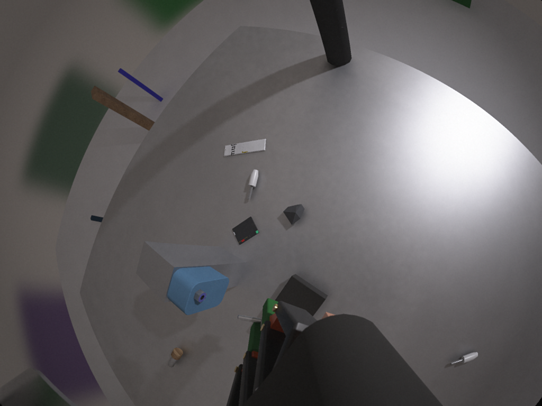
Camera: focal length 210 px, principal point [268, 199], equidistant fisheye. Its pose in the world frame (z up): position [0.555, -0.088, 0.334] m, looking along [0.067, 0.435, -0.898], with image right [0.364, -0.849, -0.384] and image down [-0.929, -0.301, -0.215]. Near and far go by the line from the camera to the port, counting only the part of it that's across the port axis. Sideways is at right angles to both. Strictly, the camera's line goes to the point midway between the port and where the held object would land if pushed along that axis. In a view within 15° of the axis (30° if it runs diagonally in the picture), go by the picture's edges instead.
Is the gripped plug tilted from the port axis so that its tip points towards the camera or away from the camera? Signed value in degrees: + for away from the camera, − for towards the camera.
-4

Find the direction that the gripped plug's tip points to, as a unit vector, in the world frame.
[-0.28, 0.93, 0.25]

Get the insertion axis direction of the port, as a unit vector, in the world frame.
[0.00, 1.00, 0.00]

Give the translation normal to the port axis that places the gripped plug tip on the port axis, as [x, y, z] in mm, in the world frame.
[-0.9, 0.0, 5.0]

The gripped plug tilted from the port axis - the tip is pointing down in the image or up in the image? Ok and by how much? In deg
down, 22°

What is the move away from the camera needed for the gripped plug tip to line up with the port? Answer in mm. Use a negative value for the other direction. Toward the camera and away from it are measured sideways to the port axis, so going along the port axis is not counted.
-3.8

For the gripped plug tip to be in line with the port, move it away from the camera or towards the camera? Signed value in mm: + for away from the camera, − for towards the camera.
-3.8

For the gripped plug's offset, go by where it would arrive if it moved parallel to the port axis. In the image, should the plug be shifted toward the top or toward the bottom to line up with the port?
Toward the bottom

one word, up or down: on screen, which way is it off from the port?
up

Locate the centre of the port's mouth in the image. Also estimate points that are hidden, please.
[202, 297]

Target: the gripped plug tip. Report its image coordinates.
[238, 316]

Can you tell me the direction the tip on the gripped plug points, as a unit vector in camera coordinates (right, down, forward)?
[-0.98, -0.07, 0.16]

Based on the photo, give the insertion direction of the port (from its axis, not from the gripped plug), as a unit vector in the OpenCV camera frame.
[-0.85, -0.30, 0.43]

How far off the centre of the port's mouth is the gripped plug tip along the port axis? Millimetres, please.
32.0 mm

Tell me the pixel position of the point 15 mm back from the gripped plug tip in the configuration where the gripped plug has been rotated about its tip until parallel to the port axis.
[254, 327]

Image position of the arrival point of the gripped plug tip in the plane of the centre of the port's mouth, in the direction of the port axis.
[206, 295]

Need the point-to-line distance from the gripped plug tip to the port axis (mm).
5.1 mm
